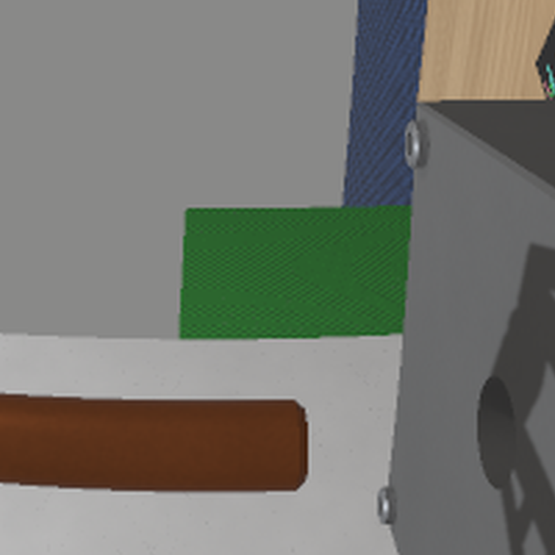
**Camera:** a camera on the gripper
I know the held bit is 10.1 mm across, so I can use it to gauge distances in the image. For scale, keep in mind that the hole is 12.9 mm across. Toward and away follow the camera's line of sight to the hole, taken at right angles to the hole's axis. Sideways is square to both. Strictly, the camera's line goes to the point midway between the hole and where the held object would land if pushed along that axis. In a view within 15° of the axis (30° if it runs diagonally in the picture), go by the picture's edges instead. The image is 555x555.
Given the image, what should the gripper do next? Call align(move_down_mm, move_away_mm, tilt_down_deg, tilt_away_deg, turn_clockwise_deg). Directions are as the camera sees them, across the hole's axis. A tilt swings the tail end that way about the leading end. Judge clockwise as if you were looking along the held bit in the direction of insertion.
align(0.2, -0.8, 0, 0, 0)
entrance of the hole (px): (495, 432)
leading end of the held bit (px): (304, 444)
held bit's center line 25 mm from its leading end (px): (68, 442)
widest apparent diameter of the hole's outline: 114 px
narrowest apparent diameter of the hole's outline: 38 px
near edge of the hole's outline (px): (515, 430)
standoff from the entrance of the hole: 20.9 mm
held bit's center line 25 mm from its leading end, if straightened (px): (68, 442)
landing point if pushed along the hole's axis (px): (492, 431)
